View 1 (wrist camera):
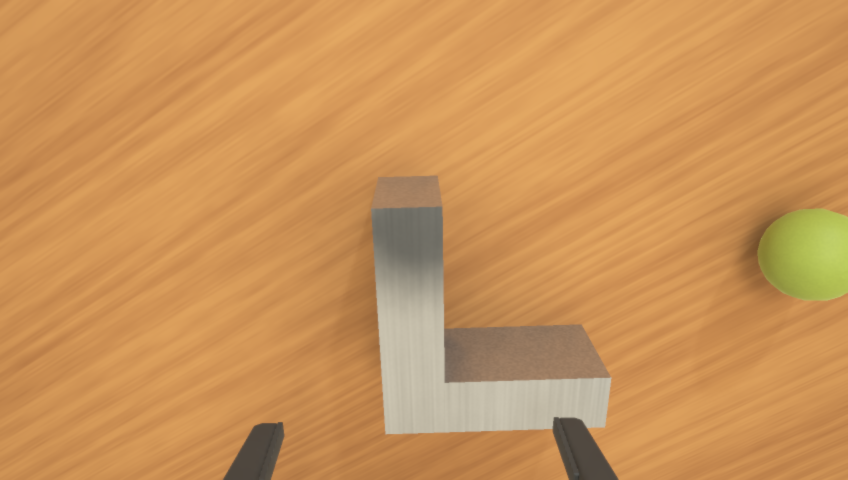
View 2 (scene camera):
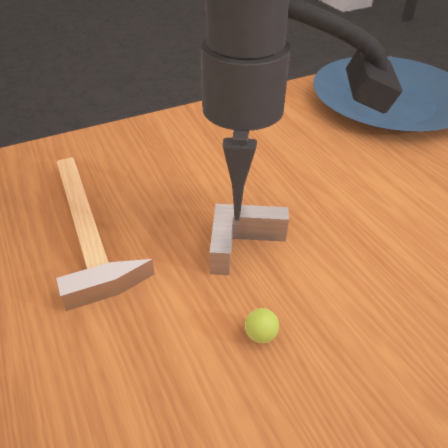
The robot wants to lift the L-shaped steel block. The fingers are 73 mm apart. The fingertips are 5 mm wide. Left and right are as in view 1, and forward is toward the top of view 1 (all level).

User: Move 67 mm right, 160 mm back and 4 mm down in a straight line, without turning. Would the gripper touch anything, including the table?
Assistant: No
